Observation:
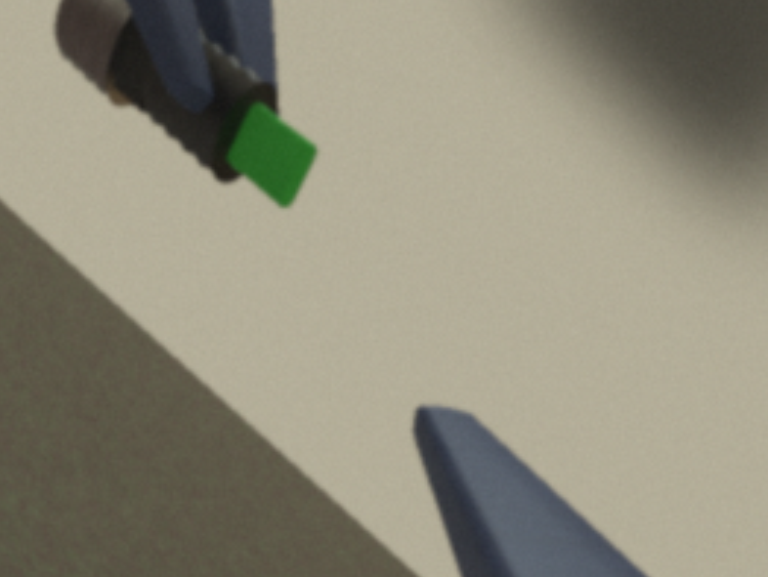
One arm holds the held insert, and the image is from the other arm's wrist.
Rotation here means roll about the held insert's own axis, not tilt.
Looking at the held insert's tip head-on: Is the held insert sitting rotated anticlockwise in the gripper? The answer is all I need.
Yes

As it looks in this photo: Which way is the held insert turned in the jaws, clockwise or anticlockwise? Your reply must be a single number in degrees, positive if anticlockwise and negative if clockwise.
16
